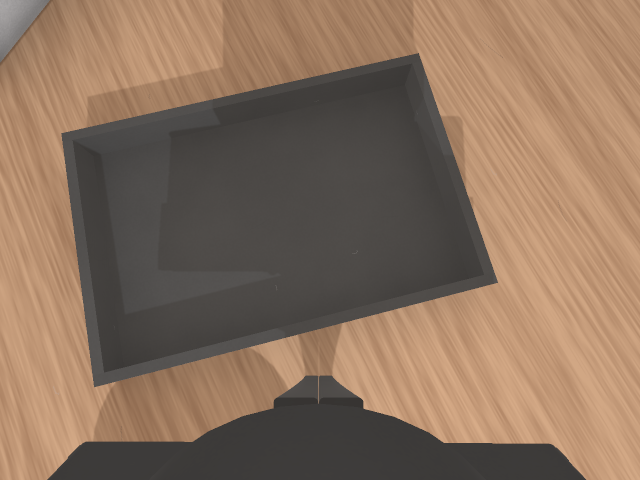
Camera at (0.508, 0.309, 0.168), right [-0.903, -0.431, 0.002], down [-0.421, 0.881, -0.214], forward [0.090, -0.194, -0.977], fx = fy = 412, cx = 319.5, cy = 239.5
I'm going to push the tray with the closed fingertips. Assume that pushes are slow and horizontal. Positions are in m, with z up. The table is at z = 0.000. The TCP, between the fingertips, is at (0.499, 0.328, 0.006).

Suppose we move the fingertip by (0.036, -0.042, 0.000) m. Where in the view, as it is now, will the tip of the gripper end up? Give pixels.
(283, 247)

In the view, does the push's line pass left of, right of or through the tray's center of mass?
Through it

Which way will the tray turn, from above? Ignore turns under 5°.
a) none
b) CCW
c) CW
a
